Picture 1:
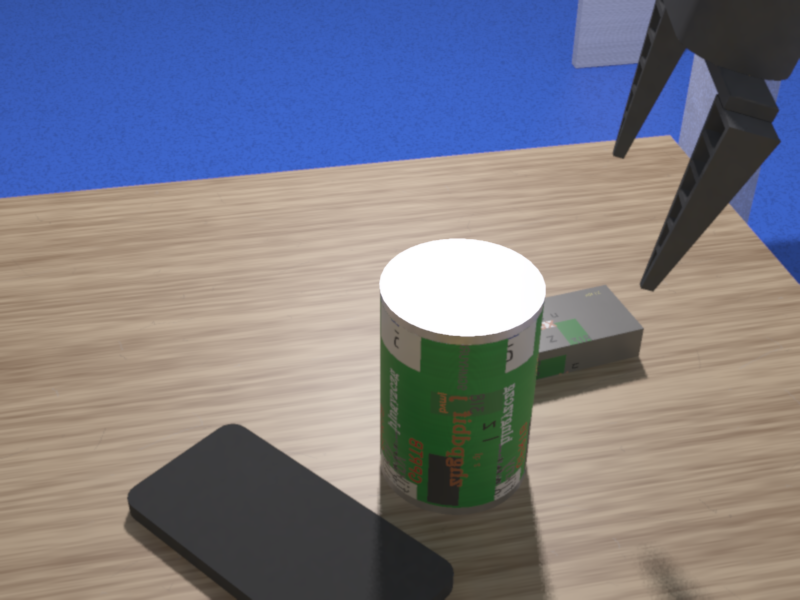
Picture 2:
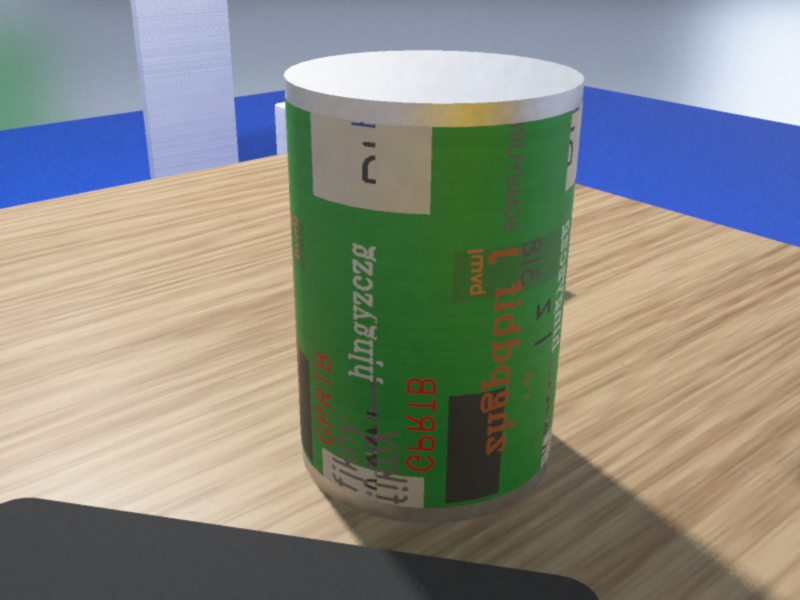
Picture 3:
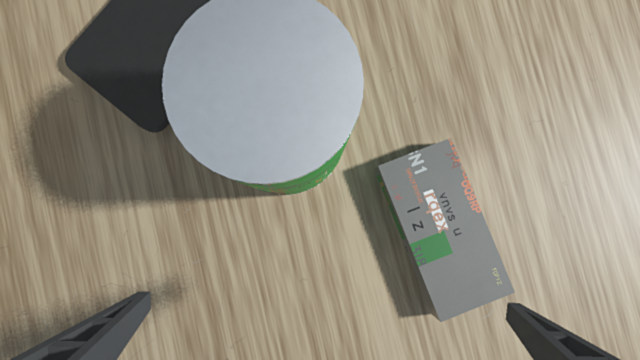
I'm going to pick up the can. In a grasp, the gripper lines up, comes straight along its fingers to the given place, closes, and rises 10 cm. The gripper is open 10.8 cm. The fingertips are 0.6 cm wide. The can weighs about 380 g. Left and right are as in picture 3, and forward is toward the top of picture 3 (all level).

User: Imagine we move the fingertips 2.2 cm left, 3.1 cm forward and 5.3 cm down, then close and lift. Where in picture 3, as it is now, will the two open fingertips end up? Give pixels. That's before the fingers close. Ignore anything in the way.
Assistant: (146, 202) and (400, 209)

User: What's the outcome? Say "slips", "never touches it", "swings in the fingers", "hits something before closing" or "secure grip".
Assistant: never touches it
